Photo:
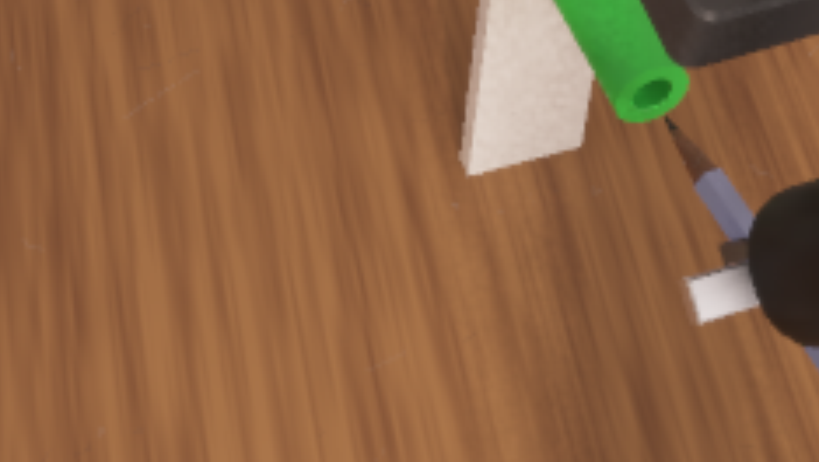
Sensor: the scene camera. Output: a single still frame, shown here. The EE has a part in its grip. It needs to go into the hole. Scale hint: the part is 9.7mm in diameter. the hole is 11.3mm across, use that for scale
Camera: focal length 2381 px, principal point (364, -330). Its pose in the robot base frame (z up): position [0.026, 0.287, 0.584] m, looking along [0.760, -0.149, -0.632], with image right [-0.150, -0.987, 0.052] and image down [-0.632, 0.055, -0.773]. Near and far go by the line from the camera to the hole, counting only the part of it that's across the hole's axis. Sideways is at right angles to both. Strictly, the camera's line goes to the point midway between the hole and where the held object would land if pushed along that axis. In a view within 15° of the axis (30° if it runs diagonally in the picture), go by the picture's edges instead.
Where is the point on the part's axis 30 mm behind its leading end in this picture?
(723, 201)
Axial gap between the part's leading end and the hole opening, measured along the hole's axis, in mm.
8 mm
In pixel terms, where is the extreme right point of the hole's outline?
(670, 84)
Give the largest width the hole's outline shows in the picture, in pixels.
42 px
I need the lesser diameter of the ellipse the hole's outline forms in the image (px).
24 px
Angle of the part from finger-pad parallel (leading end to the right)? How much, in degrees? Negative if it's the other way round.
-3
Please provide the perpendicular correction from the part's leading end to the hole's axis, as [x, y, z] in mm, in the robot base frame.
[0.0, 0.0, 0.0]
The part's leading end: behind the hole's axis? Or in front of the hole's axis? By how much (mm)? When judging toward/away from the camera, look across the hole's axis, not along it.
0 mm
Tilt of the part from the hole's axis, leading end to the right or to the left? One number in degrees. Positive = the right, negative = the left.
-4
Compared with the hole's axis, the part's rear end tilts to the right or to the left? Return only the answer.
Right
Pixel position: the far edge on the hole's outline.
(658, 104)
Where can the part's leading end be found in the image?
(665, 116)
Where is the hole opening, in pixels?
(652, 94)
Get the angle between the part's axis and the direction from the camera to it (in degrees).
59°
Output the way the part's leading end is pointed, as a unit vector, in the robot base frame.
[0.96, 0.27, -0.01]
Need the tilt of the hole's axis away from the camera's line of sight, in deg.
56°
